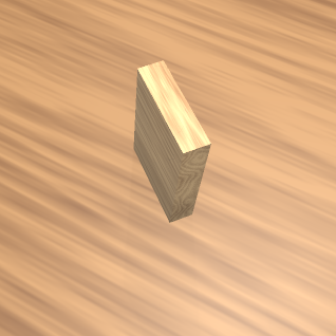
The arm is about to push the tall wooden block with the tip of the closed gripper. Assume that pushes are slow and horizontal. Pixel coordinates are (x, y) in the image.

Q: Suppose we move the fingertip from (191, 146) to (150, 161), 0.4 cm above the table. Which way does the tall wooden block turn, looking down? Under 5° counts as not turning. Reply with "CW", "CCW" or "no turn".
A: CCW
